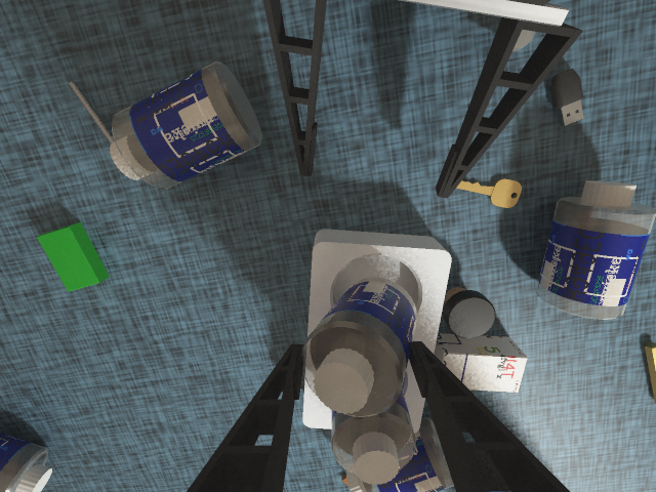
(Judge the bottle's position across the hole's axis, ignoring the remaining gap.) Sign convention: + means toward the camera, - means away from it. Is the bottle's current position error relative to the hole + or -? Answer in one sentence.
The error is -.

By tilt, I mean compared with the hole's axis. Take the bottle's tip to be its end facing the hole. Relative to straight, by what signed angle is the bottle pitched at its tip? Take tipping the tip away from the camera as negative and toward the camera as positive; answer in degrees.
-9°

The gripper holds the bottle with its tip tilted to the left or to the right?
The tip is tilted to the right.

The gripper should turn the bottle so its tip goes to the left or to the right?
So the tip goes to the left.
